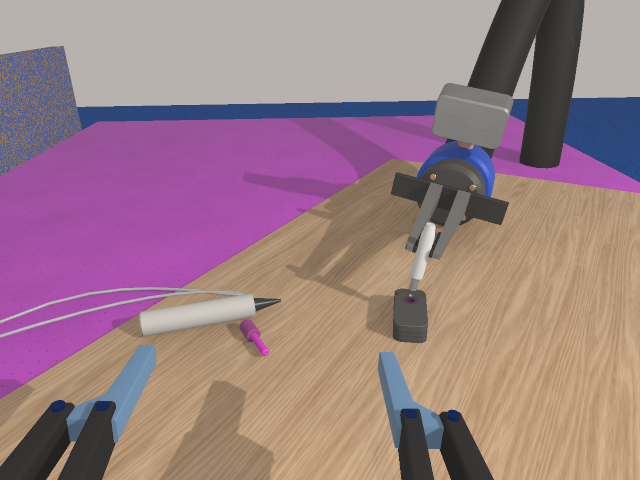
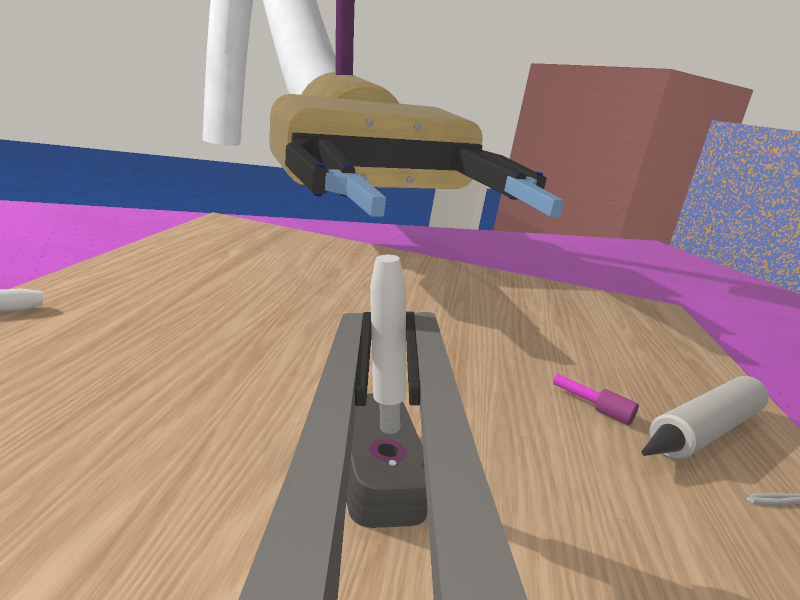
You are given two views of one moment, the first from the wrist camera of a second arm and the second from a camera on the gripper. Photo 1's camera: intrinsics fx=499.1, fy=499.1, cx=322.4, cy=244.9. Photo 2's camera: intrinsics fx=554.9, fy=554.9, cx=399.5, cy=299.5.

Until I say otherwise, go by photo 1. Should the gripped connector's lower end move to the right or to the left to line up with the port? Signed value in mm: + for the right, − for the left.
-1
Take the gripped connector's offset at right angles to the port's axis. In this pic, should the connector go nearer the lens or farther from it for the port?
Nearer
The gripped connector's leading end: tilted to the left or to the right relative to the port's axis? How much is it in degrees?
10° left
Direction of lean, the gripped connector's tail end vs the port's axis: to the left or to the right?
Right
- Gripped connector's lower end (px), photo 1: (412, 289)
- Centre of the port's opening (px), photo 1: (410, 300)
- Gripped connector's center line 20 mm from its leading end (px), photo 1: (419, 264)
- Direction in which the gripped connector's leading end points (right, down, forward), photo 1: [-0.16, 0.88, 0.44]
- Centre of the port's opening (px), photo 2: (388, 450)
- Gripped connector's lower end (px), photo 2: (390, 429)
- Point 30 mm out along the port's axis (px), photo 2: (405, 355)
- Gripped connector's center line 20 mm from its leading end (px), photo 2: (389, 366)
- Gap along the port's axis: 8 mm
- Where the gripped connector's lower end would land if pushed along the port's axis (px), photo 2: (386, 452)
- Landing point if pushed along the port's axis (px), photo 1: (411, 299)
